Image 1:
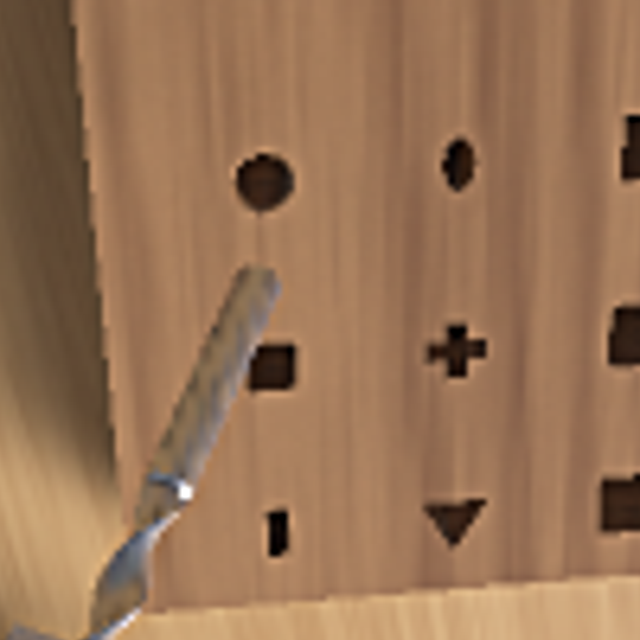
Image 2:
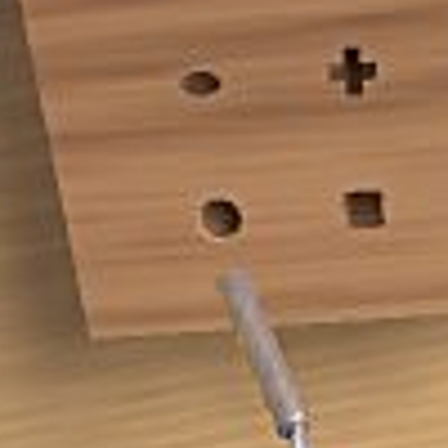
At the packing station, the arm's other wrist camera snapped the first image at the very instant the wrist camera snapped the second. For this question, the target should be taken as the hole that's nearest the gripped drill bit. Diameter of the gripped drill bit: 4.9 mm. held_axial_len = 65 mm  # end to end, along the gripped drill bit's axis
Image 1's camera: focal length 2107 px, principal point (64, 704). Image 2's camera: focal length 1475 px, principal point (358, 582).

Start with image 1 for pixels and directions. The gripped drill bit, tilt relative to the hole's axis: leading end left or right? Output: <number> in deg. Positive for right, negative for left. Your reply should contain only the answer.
+25
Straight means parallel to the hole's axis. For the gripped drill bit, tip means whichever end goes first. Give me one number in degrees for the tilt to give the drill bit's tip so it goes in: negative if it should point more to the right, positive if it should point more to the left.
+25°
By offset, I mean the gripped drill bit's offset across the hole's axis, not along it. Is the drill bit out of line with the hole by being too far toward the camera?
No
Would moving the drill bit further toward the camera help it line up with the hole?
Yes
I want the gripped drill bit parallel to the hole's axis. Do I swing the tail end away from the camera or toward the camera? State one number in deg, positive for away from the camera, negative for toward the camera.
-17
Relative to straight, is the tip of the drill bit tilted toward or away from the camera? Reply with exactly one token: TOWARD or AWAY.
TOWARD
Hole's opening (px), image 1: (262, 182)
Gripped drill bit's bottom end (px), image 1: (260, 279)
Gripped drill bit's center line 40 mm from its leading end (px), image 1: (126, 579)
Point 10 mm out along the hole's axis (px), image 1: (269, 220)
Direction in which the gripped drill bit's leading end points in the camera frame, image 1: [0.36, -0.80, 0.49]
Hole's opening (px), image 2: (219, 220)
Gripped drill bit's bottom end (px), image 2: (231, 278)
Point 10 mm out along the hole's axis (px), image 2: (214, 246)
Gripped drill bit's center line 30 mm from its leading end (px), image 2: (296, 433)
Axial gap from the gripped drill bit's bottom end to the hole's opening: 17.7 mm
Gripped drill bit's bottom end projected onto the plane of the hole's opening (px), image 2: (239, 229)
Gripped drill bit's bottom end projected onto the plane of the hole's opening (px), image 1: (248, 208)
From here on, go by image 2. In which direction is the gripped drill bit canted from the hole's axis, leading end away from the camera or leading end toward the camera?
Toward
